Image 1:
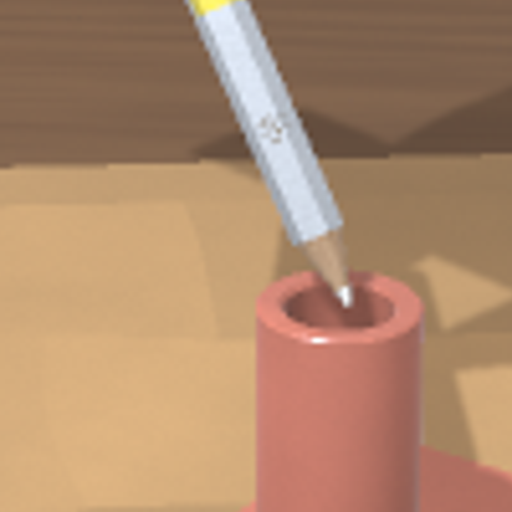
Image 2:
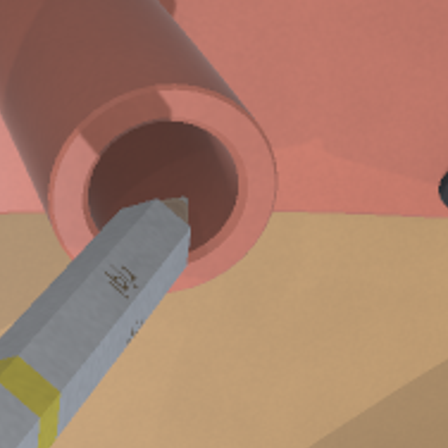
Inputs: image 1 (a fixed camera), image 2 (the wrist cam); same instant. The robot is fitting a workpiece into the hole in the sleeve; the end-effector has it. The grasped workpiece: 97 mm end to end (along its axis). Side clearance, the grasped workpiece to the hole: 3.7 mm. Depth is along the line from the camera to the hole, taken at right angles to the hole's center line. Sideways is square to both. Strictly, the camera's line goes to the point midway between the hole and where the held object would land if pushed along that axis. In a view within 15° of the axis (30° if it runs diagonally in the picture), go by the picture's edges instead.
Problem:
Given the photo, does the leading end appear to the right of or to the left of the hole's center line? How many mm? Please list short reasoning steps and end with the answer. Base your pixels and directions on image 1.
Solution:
Leading end at (349, 305), hole at (339, 304)
Gap along the axis ≈ 0.4 mm
Pushed straight in, it lands at (349, 308)
Its miss has a component of 9.5 px to the right
Scale that way ≈ 7.54 px/mm
Offset = 9.5 / 7.54 = 1.3 mm
Answer: 1.3 mm right
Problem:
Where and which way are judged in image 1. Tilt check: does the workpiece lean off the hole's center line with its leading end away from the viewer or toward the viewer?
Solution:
toward
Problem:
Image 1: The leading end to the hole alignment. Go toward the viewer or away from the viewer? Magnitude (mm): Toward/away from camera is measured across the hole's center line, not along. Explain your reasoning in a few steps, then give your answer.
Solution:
Image 1: leading end at (349, 305), hole at (339, 304)
Image 2: leading end at (184, 200), hole at (166, 195)
Let g be the gap along the axis, d the offset away from image 1's camera, and s the offset to the right in image 1
s ≈ 1.3 mm
In image 1 it looks -0.2 mm out along the axis: 0.9 g + 0.44 d = -0.2
In image 2 it looks 1.2 mm out along the axis: 0.55 g - 0.83 d = 1.2
Solving: g = 0.4 mm, d = -1.2 mm
Answer: 1.2 mm away
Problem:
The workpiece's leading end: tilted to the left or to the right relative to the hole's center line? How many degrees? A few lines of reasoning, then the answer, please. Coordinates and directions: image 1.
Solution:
Leading end at (349, 305)
30 mm back along its center line: (258, 96)
If it were straight, that would be at (352, 96)
The difference has a component of 94.9 px to the left
At about 7.71 px/mm, that's 94.9 / 7.71 = 12.3 mm
Its back end leans asin(12.3 / 30) = 24° that way, so its leading end points to the right
Answer: 24° right
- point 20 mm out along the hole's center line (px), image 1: (341, 166)
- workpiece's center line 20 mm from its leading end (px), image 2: (118, 279)
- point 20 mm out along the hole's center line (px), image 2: (235, 317)
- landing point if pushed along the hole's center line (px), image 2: (183, 198)
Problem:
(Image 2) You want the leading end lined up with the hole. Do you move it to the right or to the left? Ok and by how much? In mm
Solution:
1.2 mm left
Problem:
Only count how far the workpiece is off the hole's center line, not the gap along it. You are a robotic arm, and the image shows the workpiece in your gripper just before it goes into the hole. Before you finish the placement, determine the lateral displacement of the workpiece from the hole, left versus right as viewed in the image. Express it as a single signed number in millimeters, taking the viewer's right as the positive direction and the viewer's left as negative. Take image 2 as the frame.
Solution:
+1.2 mm
